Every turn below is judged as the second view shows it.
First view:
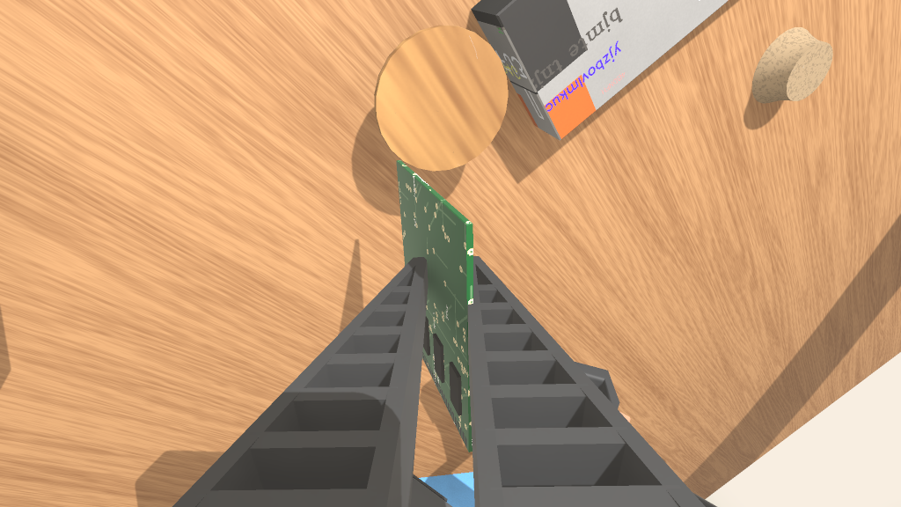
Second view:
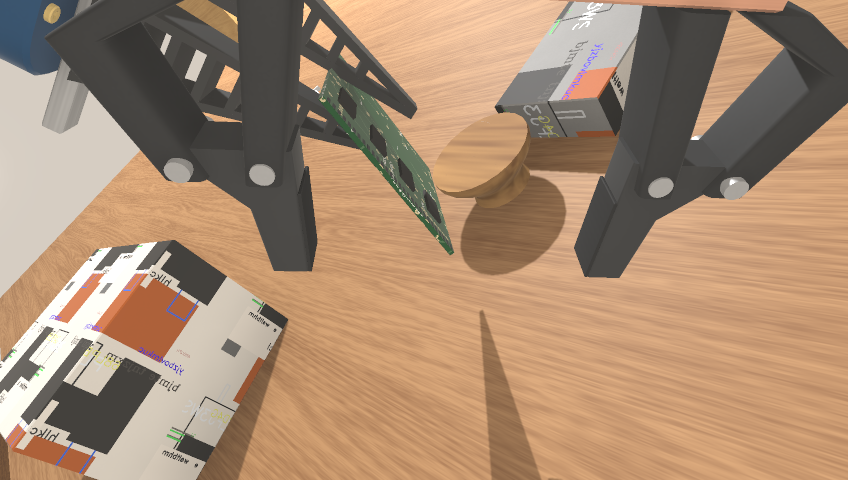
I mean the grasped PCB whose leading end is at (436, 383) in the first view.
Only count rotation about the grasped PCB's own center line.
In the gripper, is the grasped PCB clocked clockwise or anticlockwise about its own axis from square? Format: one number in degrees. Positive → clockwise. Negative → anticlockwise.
21
